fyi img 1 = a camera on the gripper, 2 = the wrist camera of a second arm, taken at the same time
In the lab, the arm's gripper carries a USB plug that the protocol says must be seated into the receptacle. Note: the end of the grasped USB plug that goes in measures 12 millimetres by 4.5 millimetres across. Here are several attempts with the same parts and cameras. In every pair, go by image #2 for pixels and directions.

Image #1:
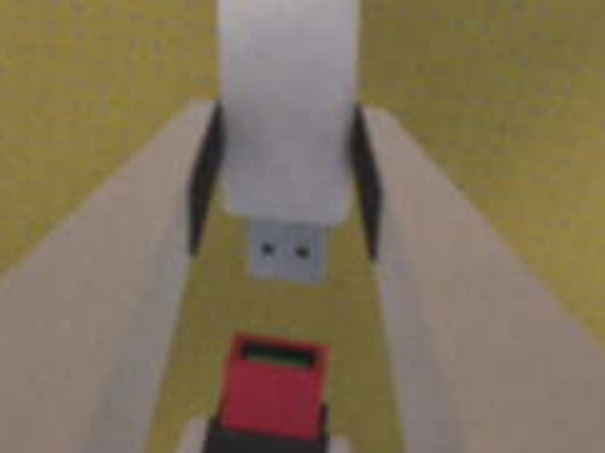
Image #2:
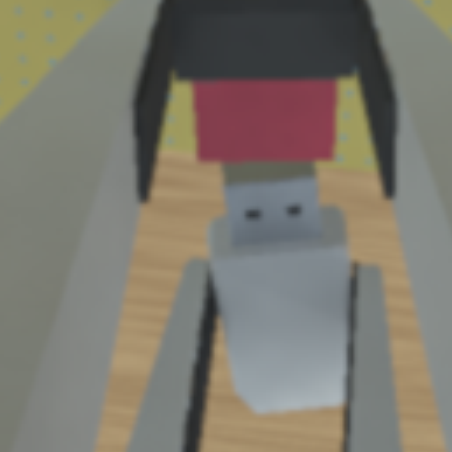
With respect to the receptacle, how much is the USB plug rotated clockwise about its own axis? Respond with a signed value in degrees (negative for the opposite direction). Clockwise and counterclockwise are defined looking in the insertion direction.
2
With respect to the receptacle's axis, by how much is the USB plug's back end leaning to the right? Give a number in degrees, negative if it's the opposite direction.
5
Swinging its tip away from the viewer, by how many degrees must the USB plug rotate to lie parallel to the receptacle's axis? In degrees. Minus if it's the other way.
-1
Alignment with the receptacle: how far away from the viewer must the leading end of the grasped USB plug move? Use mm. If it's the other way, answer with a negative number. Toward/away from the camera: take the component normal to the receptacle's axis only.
-5.6
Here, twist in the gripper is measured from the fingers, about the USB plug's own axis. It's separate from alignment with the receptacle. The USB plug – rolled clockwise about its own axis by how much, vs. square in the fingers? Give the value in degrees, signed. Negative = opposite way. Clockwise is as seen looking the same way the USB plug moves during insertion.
9
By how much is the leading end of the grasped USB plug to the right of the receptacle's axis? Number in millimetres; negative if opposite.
0.3

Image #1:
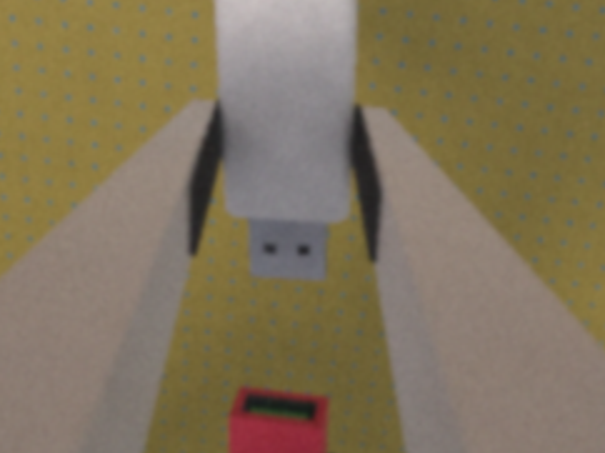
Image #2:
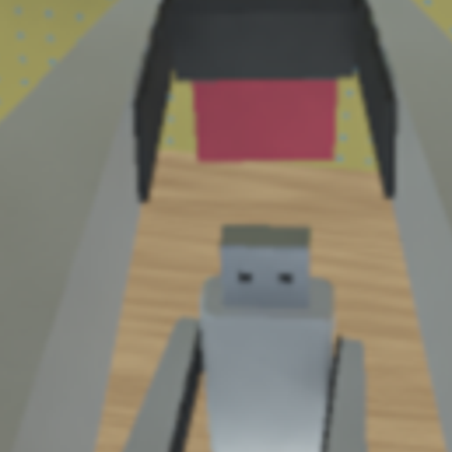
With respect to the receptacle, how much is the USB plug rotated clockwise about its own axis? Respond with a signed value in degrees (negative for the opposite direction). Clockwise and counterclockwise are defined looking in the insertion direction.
-4
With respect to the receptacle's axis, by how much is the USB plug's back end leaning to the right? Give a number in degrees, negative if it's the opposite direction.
1
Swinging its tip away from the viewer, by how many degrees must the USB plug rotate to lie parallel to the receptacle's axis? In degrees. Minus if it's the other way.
-5
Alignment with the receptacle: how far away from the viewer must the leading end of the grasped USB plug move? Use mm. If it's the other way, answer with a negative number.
-4.6
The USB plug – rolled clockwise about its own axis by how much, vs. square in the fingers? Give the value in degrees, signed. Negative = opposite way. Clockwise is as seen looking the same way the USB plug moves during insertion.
6
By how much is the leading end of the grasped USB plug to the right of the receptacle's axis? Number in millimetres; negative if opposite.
-0.2

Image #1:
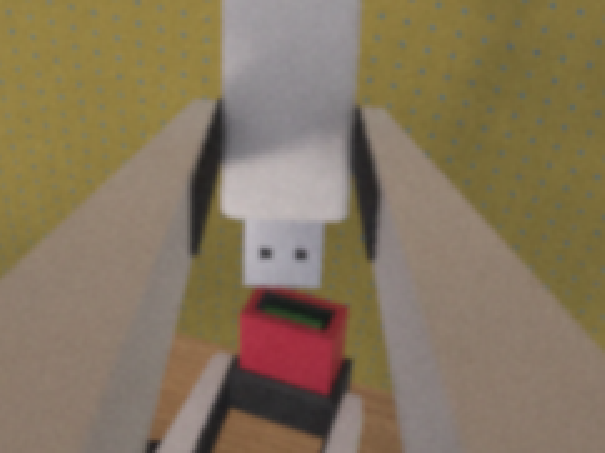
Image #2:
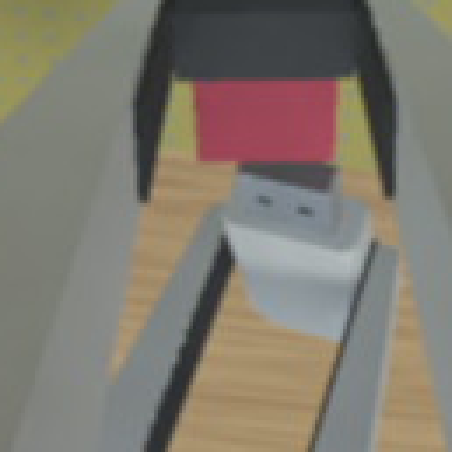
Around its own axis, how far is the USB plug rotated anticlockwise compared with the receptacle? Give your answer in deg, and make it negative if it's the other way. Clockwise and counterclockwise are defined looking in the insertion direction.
20
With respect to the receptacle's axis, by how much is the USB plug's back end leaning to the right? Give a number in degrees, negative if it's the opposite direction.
6
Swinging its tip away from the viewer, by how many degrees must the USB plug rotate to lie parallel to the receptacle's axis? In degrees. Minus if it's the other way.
16
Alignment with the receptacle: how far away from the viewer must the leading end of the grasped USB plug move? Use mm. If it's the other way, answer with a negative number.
0.0
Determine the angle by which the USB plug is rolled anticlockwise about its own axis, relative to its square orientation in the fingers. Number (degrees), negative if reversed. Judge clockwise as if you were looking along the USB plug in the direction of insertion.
0
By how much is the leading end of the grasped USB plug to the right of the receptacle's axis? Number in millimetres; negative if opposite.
2.4

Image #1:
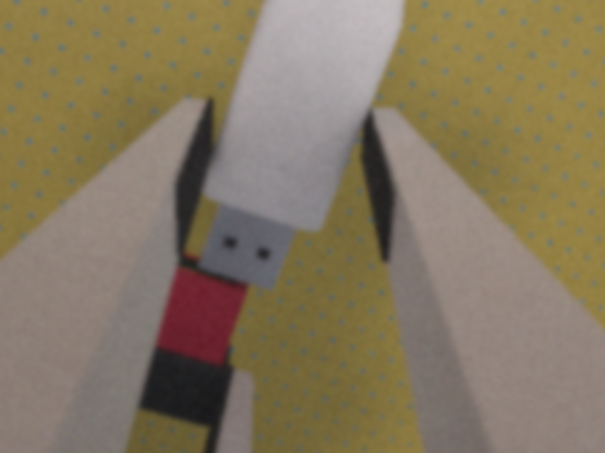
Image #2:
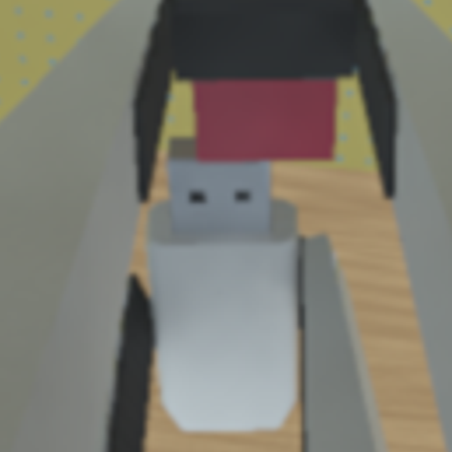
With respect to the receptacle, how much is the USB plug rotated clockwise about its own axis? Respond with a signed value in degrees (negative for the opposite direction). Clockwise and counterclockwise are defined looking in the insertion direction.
0
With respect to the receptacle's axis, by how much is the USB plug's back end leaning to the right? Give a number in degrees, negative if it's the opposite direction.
0
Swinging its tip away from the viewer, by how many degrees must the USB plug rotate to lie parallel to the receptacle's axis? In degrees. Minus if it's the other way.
-4
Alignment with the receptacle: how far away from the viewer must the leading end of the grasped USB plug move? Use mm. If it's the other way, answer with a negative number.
0.6
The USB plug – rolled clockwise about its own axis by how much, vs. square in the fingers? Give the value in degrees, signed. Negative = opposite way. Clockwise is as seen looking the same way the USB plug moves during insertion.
1
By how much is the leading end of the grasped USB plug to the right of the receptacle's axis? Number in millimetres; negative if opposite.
-5.5

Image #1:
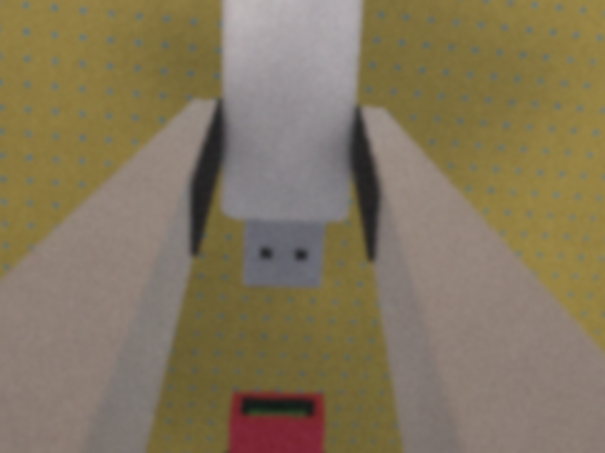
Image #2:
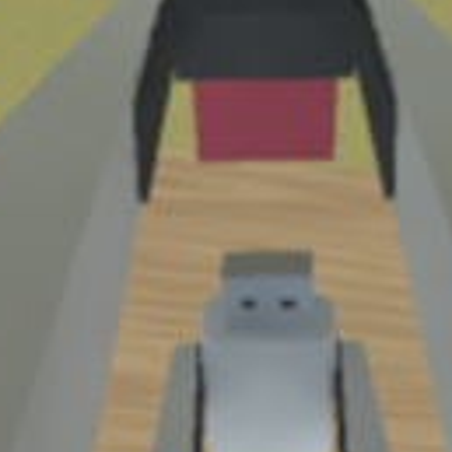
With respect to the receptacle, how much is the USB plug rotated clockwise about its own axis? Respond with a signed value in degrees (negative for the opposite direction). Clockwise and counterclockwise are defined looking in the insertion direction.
0
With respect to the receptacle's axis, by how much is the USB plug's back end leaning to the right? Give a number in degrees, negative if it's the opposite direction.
0
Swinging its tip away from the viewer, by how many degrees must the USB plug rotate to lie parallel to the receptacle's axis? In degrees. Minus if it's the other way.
0
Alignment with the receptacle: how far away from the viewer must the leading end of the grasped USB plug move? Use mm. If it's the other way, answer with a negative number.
0.0
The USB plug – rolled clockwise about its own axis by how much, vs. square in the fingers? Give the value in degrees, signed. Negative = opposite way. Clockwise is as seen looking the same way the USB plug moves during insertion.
0
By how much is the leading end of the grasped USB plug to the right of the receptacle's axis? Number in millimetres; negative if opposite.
0.0

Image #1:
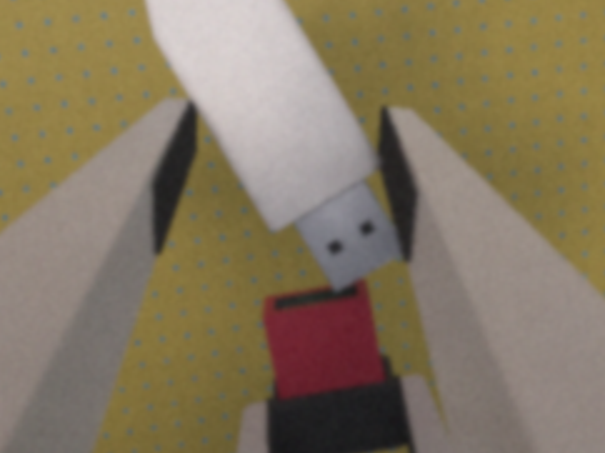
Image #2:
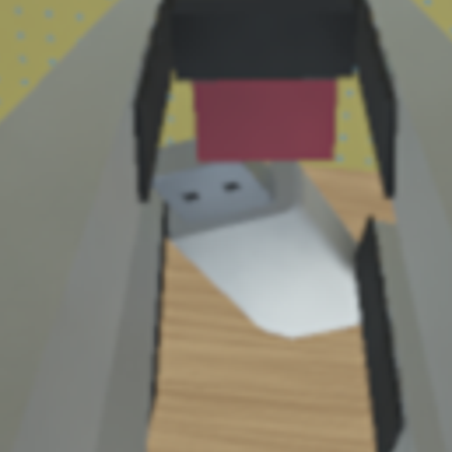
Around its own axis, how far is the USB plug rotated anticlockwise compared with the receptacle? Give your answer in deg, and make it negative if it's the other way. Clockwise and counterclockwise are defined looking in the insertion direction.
0
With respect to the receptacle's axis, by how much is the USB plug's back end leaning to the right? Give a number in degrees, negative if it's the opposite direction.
22
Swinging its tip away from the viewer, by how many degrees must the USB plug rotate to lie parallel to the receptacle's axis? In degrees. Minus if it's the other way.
12
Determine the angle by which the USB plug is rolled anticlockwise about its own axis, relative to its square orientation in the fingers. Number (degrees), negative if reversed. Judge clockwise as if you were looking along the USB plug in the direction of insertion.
-7
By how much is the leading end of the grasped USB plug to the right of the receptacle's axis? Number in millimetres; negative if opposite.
-8.8
